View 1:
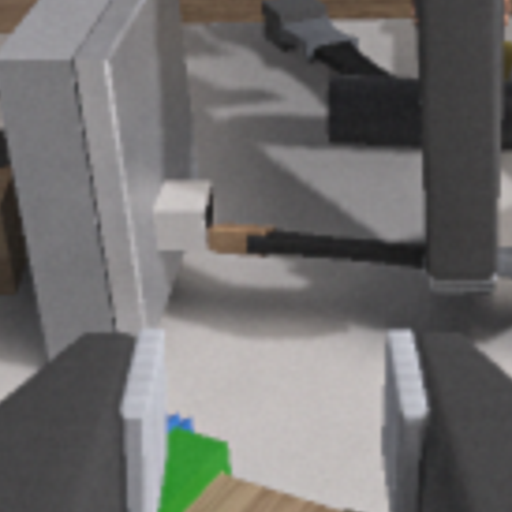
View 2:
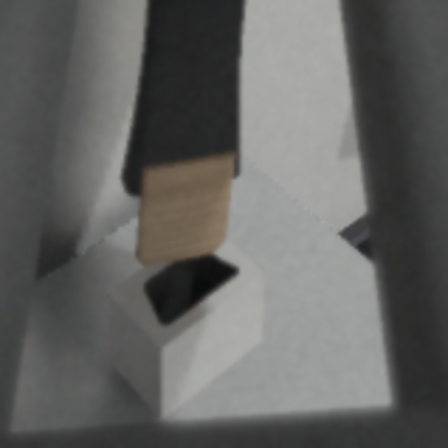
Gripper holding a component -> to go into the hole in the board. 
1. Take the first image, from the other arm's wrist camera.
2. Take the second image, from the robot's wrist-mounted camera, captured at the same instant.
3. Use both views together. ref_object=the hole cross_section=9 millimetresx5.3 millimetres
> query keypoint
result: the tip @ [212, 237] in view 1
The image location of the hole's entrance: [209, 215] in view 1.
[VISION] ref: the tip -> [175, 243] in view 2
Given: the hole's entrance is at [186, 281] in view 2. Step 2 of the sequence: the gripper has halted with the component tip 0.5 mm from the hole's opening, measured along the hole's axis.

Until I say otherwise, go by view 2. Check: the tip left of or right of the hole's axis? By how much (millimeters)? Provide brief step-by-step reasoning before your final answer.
Tip at [175, 243], hole at [186, 281]
Gap along the axis ≈ 0.5 mm
Pushed straight in, it lands at [175, 247]
Its miss has a component of 11.4 px left
Scale that way ≈ 10.89 px/mm
Offset = 11.4 / 10.89 = 1.0 mm
Answer: 1.0 mm left
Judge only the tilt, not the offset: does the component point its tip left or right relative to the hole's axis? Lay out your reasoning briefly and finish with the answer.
Tip at [175, 243]
20 mm back along its center line: [191, 60]
If it were straight, that would be at [174, 74]
The difference has a component of 17.2 px right
At about 11.28 px/mm, that's 17.2 / 11.28 = 1.5 mm
Its tail end leans asin(1.5 / 20) = 4° that way, so its tip points left
Answer: Left
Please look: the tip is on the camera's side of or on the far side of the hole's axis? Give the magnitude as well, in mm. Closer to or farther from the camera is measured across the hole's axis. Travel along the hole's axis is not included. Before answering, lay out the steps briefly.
View 2: tip at [175, 243], hole at [186, 281]
View 1: tip at [212, 237], hole at [209, 215]
Let g be the gap along the axis, d the offset away from view 2's camera, and s the offset to the right in view 2
s ≈ -1.0 mm
In view 2 it looks 3.3 mm out along the axis: 0.67 g + 0.75 d = 3.3
In view 1 it looks 0.6 mm out along the axis: 0.98 g - 0.03 d - 0.18 s = 0.6
Solving: g = 0.5 mm, d = 3.9 mm
Answer: 3.9 mm to the far side
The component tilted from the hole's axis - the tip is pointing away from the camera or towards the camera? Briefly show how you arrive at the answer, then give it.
If it were straight, the component would be seen about 43° from end-on
It's seen about 49° from end-on
Its tail end leans 49 - 43 = 6° away from the camera, so its tip points towards the camera
Answer: Towards
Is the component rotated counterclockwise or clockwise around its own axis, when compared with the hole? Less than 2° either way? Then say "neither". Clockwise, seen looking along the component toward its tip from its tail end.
Clockwise
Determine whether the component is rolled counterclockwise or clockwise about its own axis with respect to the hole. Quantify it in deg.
23° clockwise
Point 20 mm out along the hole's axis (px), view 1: [317, 214]
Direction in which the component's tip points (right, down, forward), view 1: [-0.99, -0.08, 0.09]
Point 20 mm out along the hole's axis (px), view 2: [186, 110]
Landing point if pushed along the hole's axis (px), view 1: [209, 237]
